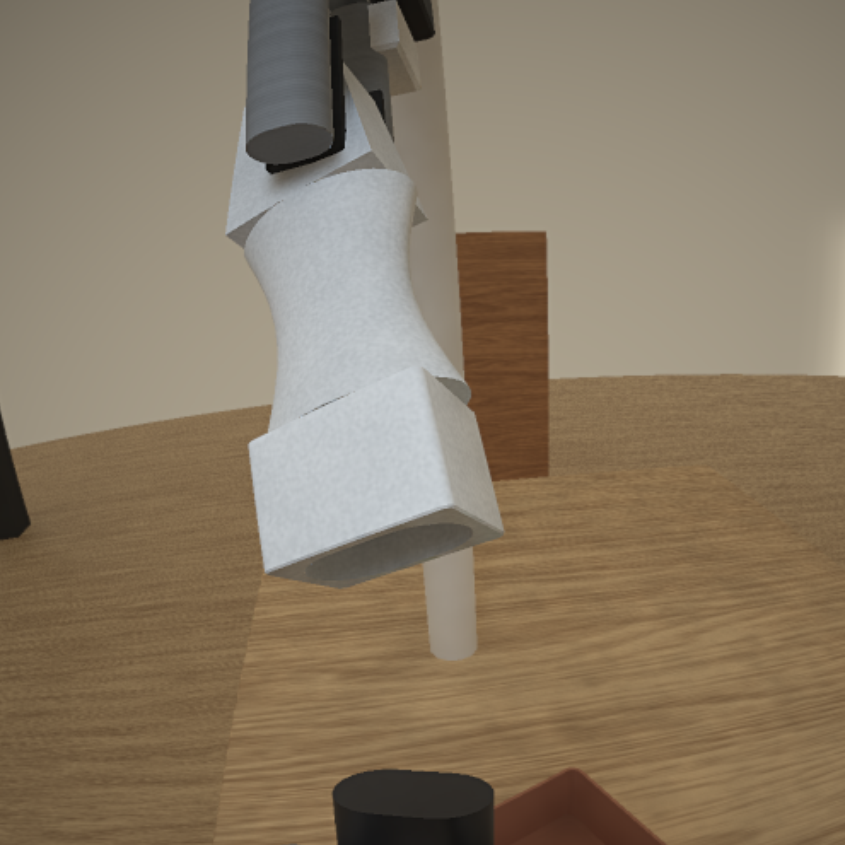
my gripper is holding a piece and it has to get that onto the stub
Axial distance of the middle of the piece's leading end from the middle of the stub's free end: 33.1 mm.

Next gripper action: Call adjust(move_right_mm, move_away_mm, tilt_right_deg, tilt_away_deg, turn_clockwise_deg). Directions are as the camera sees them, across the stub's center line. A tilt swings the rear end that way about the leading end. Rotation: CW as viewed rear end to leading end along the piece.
adjust(1.9, -1.2, 9, -21, -11)
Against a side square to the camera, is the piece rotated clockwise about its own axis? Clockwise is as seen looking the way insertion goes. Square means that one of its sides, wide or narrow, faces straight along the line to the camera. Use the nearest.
yes
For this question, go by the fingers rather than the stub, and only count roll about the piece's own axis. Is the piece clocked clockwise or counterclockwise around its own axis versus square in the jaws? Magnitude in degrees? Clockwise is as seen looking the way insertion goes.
clockwise, 8°
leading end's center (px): (387, 554)
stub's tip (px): (412, 792)
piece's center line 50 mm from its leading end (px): (333, 259)
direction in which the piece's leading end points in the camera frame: [0.22, 0.95, -0.21]
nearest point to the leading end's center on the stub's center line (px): (402, 554)
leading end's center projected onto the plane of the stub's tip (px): (398, 789)
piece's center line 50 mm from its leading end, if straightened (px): (383, 191)
